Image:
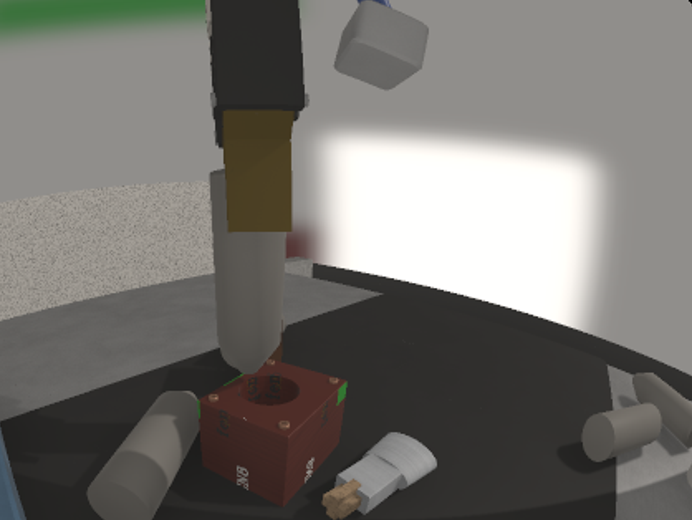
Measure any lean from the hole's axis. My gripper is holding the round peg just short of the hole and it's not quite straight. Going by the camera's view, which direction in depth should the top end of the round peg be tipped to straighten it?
Away from the camera
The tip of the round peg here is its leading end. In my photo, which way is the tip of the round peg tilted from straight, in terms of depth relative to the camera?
Away from the camera
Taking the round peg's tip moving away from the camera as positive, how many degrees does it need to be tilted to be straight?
-13.0°
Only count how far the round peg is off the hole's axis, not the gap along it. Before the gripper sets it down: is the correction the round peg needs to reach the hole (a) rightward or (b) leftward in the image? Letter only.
a
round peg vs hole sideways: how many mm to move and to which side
10.4 mm, right
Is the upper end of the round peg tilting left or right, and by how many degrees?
Right, 1.9 degrees
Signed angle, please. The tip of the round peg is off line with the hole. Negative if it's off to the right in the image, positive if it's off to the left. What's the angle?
1.9°
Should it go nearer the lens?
Yes
